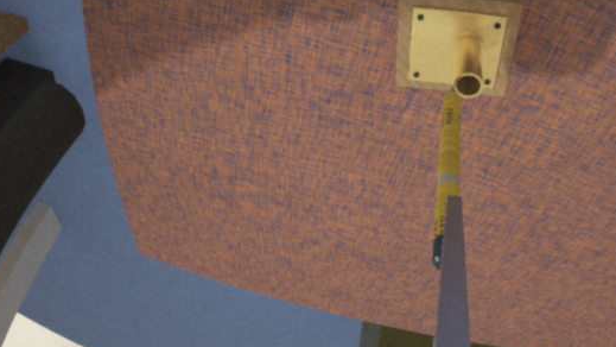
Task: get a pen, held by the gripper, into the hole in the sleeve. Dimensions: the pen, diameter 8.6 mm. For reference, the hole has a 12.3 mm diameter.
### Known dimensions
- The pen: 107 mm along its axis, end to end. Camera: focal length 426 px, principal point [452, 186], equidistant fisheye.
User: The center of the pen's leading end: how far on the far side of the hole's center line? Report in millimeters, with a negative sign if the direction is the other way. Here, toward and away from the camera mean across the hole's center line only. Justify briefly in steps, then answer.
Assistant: Leading end at [452, 87], hole at [468, 85]
Gap along the axis ≈ 0.1 mm
Pushed straight in, it lands at [452, 87]
Its miss has a component of 1.7 px farther from the camera
Scale that way ≈ 1.65 px/mm
Offset = 1.7 / 1.65 = 1.0 mm
Answer: 1.0

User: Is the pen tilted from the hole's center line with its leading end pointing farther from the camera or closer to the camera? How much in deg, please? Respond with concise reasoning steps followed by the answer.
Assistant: Leading end at [452, 87]
50 mm back along its center line: [449, 150]
If it were straight, that would be at [449, 150]
The difference has a component of 0.0 px closer to the camera
At about 1.81 px/mm, that's 0.0 / 1.81 = 0.0 mm
Its back end leans asin(0.0 / 50) = 0° that way
Answer: 0°
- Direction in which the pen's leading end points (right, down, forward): [0.02, -0.71, 0.70]
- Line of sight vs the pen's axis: 32°
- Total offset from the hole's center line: 8.1 mm
